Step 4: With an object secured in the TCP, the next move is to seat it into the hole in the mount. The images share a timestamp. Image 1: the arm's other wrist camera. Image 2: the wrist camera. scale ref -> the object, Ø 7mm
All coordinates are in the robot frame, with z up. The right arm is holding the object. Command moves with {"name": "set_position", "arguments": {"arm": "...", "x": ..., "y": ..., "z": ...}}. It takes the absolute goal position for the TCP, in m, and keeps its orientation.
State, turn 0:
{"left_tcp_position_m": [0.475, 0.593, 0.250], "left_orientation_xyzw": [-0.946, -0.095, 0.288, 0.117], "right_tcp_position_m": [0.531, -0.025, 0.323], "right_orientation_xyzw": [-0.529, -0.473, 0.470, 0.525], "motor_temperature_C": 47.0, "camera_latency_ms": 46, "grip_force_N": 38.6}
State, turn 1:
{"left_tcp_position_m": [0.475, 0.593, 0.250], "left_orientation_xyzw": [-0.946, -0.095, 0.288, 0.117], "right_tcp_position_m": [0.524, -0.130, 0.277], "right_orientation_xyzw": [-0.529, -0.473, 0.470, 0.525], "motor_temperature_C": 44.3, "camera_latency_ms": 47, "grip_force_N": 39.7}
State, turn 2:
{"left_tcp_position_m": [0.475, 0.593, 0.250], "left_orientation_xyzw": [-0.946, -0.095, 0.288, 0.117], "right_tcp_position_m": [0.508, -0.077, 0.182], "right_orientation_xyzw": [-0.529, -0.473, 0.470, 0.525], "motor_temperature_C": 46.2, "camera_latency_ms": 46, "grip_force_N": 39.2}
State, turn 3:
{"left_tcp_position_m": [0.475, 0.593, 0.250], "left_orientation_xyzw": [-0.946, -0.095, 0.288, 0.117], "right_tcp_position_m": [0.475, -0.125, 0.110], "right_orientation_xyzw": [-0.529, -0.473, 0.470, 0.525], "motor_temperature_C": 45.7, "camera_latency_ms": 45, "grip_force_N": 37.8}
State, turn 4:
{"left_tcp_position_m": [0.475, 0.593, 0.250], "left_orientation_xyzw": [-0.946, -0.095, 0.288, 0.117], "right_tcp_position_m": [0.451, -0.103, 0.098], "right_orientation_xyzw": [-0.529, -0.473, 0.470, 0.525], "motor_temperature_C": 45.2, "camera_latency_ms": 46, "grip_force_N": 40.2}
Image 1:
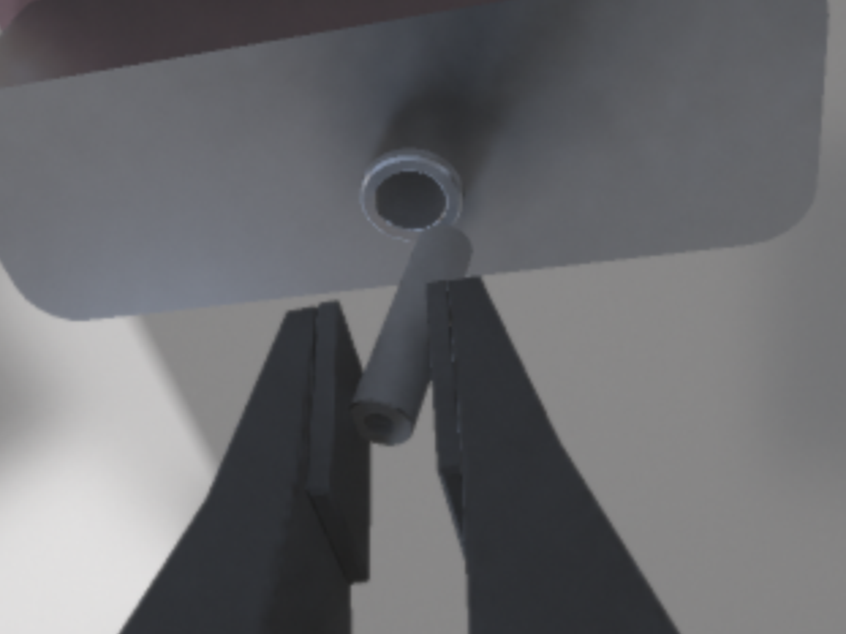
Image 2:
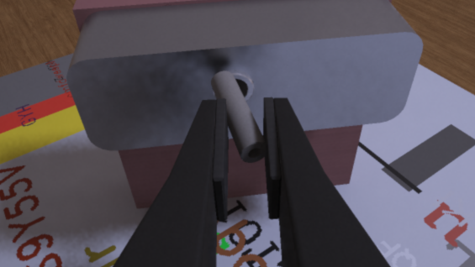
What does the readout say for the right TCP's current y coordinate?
-0.103 m
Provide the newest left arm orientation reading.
[-0.946, -0.095, 0.288, 0.117]
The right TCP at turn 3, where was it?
[0.475, -0.125, 0.110]
